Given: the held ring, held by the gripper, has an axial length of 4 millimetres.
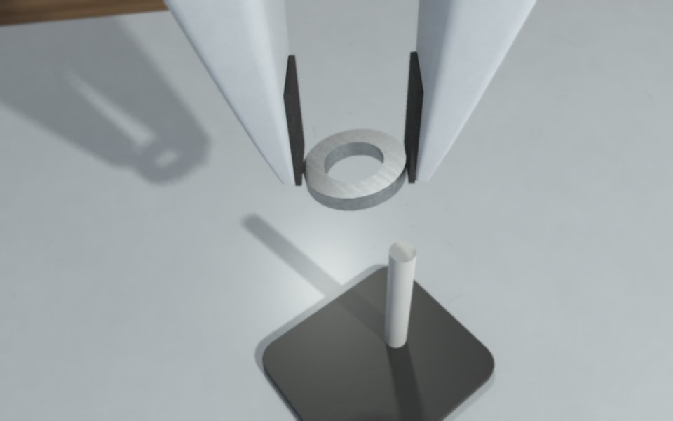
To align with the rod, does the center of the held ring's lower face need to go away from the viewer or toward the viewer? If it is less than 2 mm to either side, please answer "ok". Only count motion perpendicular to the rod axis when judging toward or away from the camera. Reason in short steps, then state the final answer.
Bottom at (356, 174), rod at (402, 251)
Gap along the axis ≈ 19.8 mm
Pushed straight on, it lands at (356, 227)
Its miss has a component of 22.7 px away from the viewer
Scale that way ≈ 2.95 px/mm
Offset = 22.7 / 2.95 = 7.7 mm
Answer: Toward
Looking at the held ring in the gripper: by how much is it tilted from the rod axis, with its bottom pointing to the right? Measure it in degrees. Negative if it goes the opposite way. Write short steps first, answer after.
Bottom at (356, 174)
10 mm back along its center line: (350, 142)
If it were straight, that would be at (355, 143)
The difference has a component of 5.3 px to the left
At about 4.35 px/mm, that's 5.3 / 4.35 = 1.2 mm
Its top leans asin(1.2 / 10) = 7° that way, so its bottom points to the right
Answer: 7
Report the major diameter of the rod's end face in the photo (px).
27
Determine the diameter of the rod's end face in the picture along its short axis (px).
21
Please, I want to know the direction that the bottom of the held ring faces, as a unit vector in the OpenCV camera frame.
[0.16, 0.69, 0.71]
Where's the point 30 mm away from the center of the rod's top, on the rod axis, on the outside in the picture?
(410, 167)
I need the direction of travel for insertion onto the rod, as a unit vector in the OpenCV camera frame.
[0.04, 0.66, 0.75]
